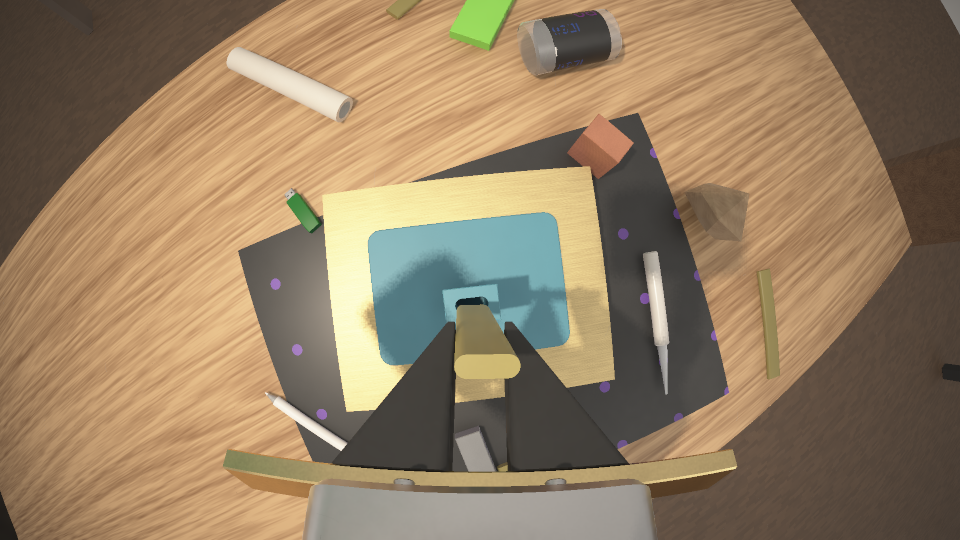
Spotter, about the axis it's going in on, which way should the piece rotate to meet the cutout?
Counterclockwise
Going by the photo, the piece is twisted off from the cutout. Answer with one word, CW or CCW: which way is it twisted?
CW
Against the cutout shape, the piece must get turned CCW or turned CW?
CCW
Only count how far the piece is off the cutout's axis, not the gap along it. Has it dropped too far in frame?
Yes
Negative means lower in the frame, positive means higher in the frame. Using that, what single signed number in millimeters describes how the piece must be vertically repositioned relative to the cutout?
+2 mm
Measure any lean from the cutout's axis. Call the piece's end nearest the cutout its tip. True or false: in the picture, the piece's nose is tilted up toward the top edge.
True
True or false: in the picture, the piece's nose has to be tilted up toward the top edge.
False
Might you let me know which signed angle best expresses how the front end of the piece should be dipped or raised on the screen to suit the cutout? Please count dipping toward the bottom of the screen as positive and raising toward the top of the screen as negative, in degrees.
+4°
